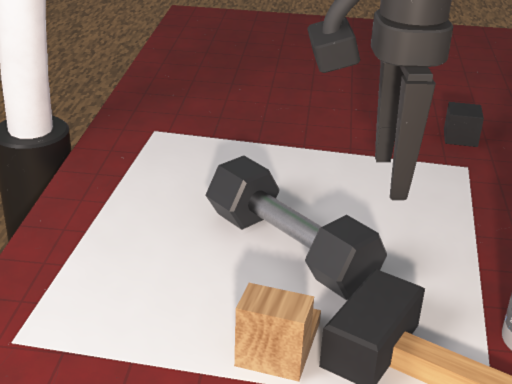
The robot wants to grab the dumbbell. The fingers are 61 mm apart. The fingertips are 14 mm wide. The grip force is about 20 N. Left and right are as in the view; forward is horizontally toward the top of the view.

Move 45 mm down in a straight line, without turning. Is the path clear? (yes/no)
yes
